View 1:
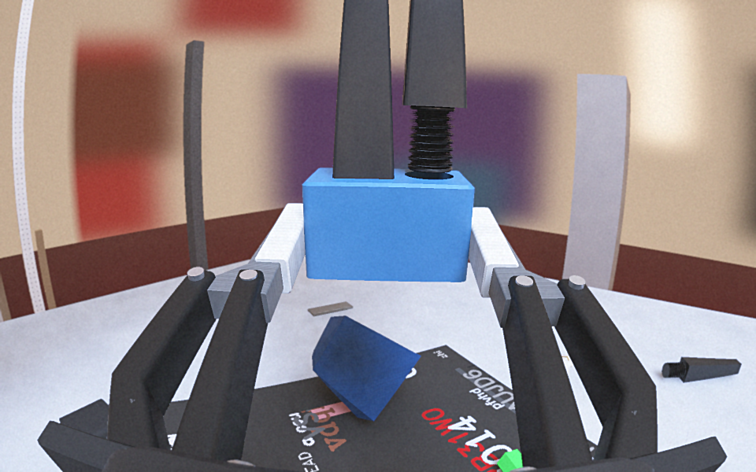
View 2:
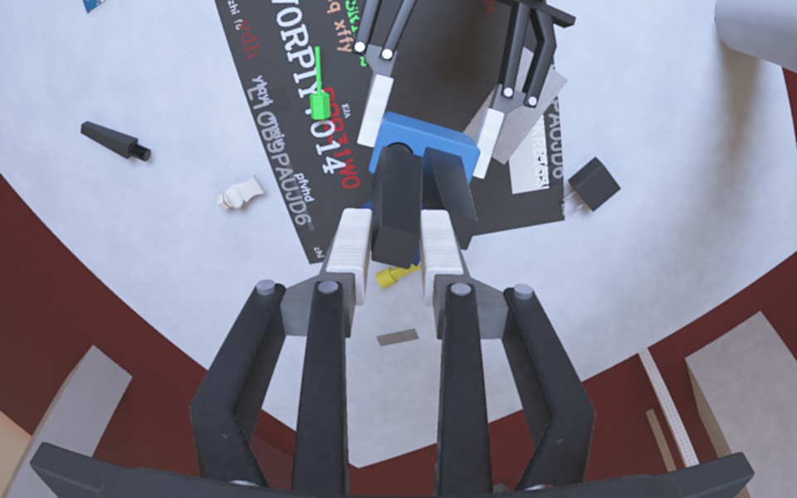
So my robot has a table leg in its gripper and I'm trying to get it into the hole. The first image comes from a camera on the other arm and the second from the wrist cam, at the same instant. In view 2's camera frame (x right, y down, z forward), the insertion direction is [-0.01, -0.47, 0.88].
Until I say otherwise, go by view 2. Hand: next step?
It's lined up and straight, so push it straight in.
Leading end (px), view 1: [430, 169]
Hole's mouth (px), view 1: [429, 175]
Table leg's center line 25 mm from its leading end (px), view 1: [432, 97]
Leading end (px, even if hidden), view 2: [397, 158]
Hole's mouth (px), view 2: [398, 157]
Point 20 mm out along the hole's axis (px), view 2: [397, 168]
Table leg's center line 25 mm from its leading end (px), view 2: [397, 173]
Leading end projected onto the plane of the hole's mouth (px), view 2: [397, 157]
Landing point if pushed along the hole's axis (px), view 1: [429, 175]
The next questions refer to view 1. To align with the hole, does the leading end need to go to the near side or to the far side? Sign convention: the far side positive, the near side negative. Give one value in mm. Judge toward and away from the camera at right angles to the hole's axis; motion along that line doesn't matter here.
0
